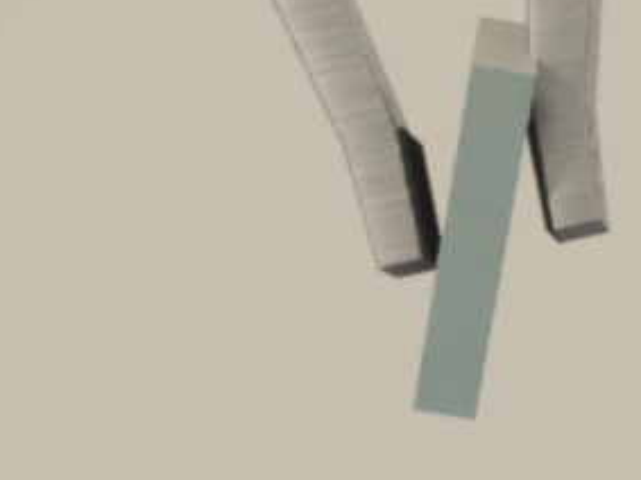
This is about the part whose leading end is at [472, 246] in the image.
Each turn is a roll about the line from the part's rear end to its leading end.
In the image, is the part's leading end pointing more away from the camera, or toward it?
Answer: Toward
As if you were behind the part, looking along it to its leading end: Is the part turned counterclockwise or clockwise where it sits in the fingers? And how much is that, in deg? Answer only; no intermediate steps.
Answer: Counterclockwise, 23°
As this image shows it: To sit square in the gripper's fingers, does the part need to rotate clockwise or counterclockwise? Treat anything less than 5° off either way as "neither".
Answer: Counterclockwise
